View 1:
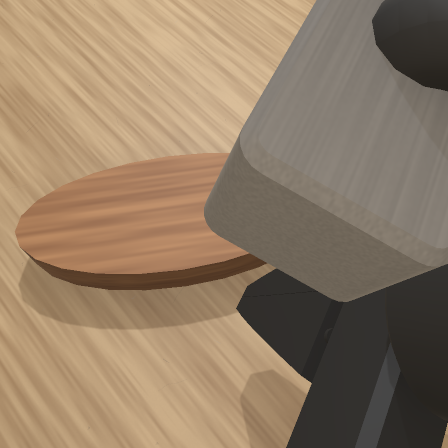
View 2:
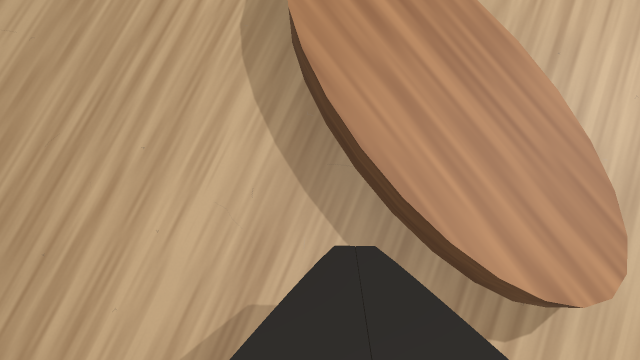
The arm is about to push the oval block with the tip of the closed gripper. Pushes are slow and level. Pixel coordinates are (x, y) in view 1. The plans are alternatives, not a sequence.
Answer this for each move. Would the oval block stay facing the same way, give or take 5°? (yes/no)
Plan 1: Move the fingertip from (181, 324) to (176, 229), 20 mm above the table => yes
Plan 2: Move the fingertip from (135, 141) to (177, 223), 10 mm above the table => yes
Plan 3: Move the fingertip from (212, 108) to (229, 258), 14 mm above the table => no
